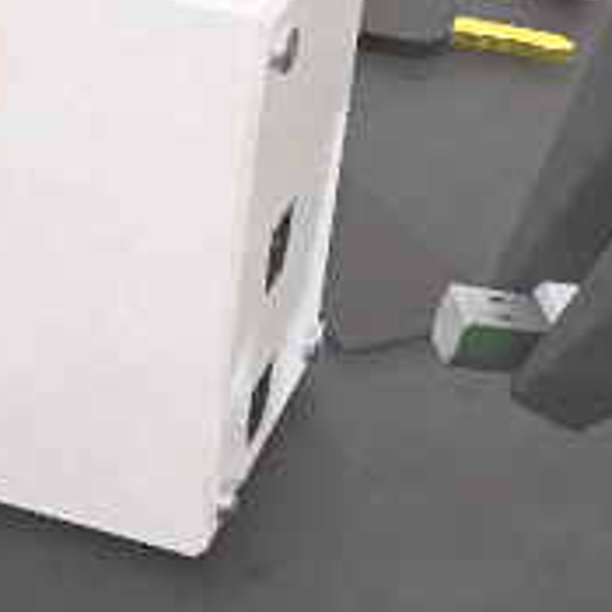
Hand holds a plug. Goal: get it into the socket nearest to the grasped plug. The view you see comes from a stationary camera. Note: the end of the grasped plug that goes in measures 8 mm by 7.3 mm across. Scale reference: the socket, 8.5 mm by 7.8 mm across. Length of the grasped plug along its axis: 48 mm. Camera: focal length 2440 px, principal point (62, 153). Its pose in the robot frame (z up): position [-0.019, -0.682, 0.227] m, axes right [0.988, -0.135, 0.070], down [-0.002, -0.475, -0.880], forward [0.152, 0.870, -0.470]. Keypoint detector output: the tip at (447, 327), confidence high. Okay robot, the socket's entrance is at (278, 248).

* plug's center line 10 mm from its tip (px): (522, 337)
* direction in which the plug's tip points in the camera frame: [-0.95, -0.14, -0.27]
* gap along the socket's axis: 23.2 mm
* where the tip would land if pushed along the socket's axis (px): (263, 281)
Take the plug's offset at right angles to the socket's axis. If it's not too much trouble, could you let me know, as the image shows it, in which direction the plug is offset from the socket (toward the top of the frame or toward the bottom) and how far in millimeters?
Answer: Toward the bottom of the frame, 4.4 mm
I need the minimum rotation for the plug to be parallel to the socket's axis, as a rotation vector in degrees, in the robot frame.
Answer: [-5, -10, -30]
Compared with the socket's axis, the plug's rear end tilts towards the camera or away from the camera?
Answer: away
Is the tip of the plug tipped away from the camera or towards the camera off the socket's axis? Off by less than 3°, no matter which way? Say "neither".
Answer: towards
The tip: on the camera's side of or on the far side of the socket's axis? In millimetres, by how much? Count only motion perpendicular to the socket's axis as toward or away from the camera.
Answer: Hard to tell from this view: probably between 7.0 mm to the camera's side and 4.0 mm to the far side. A closer look or another angle would help.
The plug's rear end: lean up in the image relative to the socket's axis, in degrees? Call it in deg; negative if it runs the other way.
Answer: 5
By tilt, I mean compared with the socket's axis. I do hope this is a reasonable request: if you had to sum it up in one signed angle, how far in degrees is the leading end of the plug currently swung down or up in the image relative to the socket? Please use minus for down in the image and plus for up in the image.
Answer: -5°
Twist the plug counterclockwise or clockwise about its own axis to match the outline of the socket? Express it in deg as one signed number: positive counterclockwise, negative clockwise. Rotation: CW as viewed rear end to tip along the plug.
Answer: -1
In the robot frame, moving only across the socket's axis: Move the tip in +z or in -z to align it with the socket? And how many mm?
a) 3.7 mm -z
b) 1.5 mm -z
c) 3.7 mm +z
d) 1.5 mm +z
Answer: d
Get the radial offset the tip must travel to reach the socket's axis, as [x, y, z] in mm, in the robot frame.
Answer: [2.9, 5.4, 1.5]
